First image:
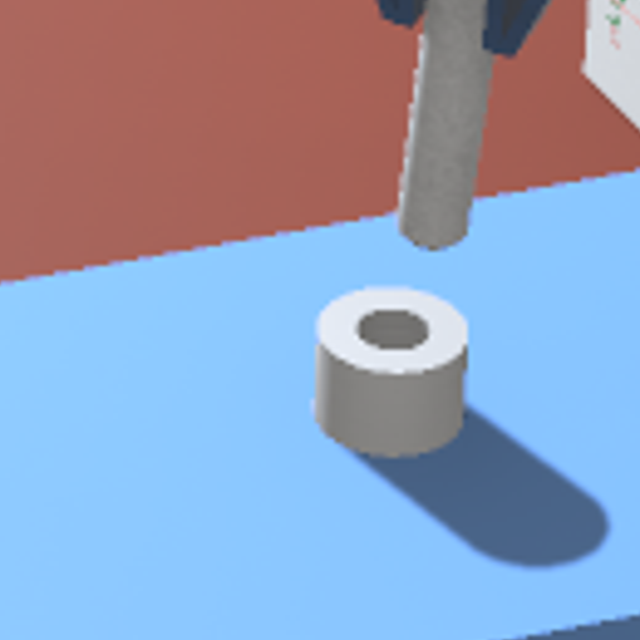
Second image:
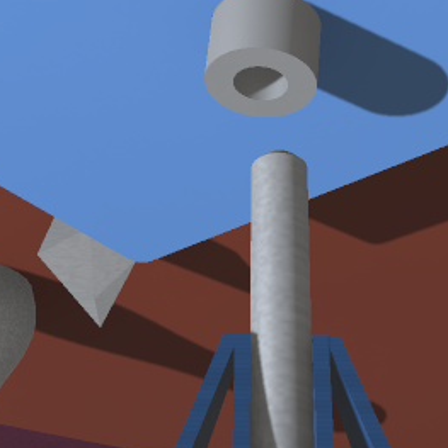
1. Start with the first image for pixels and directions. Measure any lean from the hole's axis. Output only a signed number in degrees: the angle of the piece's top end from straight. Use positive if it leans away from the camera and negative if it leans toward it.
-1.7
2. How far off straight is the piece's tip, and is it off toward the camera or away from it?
1.7°, away from the camera
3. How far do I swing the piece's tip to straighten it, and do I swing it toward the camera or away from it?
1.7°, toward the camera
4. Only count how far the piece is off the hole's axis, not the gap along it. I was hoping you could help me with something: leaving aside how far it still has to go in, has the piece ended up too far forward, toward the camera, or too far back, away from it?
forward
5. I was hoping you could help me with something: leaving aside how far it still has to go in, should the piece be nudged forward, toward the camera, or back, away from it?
back
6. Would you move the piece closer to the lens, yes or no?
No
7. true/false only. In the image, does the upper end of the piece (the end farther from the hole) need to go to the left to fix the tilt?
true
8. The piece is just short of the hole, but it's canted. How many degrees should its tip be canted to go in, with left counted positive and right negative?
-4.0°
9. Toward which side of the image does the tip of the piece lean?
Left
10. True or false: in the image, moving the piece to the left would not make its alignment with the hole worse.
True
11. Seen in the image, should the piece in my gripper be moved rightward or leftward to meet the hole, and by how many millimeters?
Leftward, 2.8 mm
